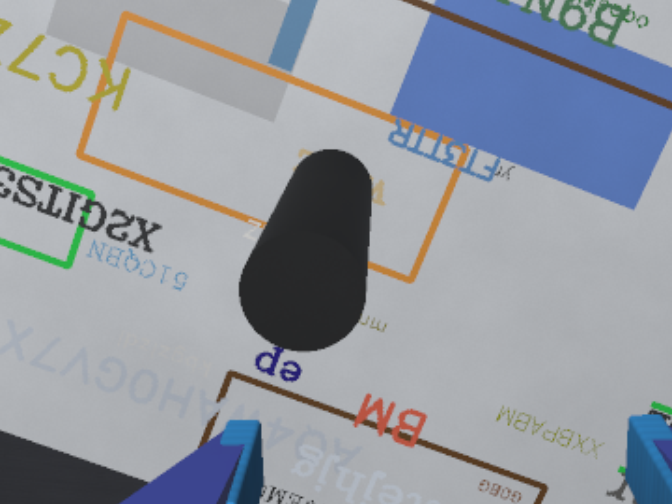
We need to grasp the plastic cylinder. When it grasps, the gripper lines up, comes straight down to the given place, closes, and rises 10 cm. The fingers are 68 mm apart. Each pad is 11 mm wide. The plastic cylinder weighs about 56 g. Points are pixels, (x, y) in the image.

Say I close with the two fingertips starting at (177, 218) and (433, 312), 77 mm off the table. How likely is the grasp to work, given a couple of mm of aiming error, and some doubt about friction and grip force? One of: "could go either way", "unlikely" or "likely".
likely
